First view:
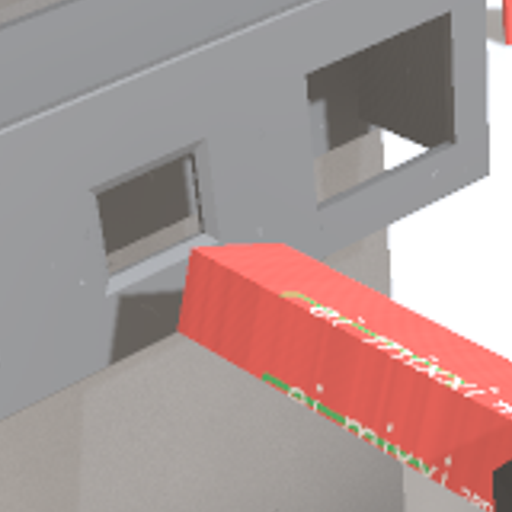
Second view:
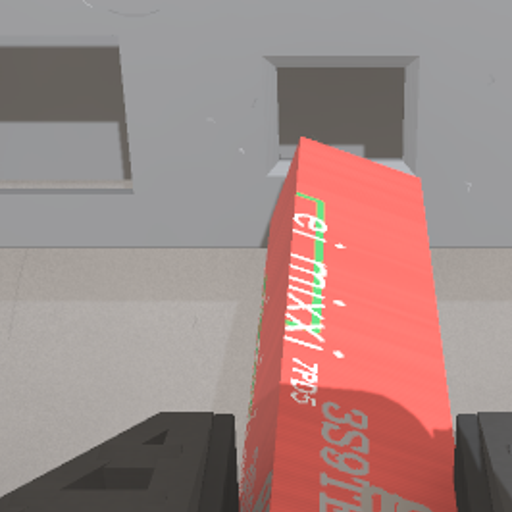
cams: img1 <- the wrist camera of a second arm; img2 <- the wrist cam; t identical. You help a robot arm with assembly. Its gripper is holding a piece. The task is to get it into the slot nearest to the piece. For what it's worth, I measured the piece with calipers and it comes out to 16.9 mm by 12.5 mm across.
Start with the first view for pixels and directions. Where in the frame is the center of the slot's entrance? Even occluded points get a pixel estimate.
(155, 216)
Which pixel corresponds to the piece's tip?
(228, 285)
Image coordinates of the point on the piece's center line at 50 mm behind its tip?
(469, 417)
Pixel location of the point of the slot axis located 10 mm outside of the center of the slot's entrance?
(198, 239)
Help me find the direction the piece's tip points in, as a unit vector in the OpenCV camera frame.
[-0.67, -0.45, 0.58]
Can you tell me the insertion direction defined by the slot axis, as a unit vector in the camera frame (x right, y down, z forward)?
[-0.67, -0.45, 0.58]
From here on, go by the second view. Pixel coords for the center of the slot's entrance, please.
(340, 117)
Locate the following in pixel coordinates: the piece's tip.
(344, 198)
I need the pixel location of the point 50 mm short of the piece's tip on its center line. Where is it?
(344, 387)
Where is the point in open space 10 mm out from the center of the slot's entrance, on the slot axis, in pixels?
(340, 142)
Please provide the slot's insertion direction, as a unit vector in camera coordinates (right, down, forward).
[0.00, -0.56, 0.83]
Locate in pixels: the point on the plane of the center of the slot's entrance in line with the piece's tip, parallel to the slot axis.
(345, 157)
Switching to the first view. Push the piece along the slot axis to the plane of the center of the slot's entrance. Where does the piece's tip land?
(164, 250)
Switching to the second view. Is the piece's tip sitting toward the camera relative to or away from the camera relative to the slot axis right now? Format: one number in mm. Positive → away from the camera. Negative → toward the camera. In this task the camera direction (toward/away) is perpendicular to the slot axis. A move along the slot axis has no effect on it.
5.9
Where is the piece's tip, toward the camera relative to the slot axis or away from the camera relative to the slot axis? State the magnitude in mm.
Away, 5.9 mm
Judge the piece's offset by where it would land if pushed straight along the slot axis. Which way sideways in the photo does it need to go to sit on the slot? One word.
left
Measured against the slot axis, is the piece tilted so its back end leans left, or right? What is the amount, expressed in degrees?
0°
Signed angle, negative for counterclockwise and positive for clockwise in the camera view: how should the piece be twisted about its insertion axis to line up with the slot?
-20°
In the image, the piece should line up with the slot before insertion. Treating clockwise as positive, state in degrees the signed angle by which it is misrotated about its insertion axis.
+20°
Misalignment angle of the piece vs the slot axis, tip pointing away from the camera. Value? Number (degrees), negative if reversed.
0
